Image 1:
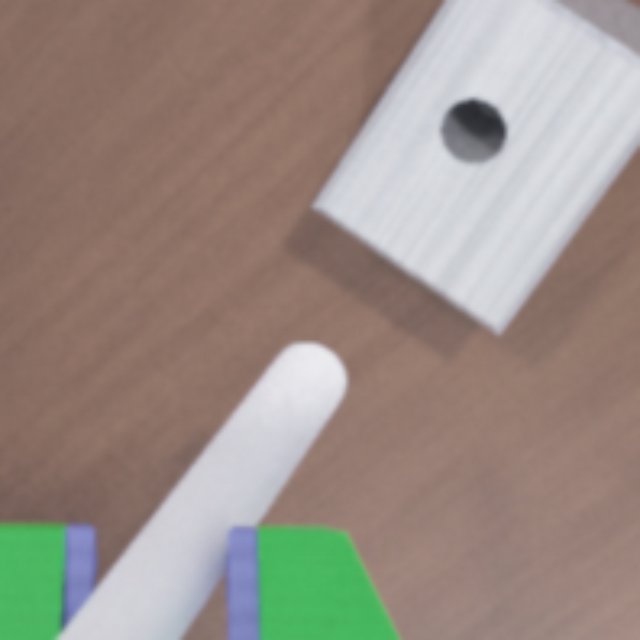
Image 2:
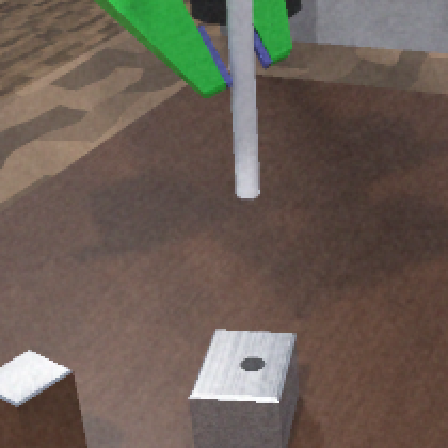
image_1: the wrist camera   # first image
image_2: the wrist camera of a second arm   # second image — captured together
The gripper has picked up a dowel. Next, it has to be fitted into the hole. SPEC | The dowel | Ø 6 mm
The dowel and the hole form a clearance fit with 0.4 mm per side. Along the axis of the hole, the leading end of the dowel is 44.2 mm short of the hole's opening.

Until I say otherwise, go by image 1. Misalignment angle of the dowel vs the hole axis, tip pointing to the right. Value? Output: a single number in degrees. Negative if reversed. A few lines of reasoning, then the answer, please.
Tip at (311, 375)
30 mm back along its center line: (184, 550)
If it were straight, that would be at (199, 534)
The difference has a component of 14.9 px to the left
At about 14.44 px/mm, that's 14.9 / 14.44 = 1.0 mm
Its tail end leans asin(1.0 / 30) = 2° that way, so its tip points to the right
So: 2
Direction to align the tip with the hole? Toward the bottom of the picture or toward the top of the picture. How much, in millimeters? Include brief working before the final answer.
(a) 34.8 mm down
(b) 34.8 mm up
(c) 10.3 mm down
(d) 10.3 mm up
Tip at (311, 375), hole at (473, 131)
Gap along the axis ≈ 44.2 mm
Pushed straight in, it lands at (417, 225)
Its miss has a component of 97.9 px toward the bottom of the picture
Scale that way ≈ 9.53 px/mm
Offset = 97.9 / 9.53 = 10.3 mm
So: d
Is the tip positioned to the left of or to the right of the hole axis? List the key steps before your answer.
Tip at (311, 375), hole at (473, 131)
Gap along the axis ≈ 44.2 mm
Pushed straight in, it lands at (417, 225)
Its miss has a component of 51.2 px to the left
Scale that way ≈ 9.76 px/mm
Offset = 51.2 / 9.76 = 5.2 mm
So: left
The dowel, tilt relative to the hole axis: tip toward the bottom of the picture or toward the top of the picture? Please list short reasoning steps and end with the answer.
Tip at (311, 375)
30 mm back along its center line: (184, 550)
If it were straight, that would be at (199, 534)
The difference has a component of 18.5 px toward the bottom of the picture
At about 13.57 px/mm, that's 18.5 / 13.57 = 1.4 mm
Its tail end leans asin(1.4 / 30) = 3° that way, so its tip points toward the top of the picture
So: up
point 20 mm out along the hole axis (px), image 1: (436, 182)
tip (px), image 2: (248, 196)
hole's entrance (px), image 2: (252, 364)
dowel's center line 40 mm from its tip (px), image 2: (241, 38)
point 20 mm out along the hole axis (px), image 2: (248, 300)
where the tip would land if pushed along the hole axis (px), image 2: (257, 340)
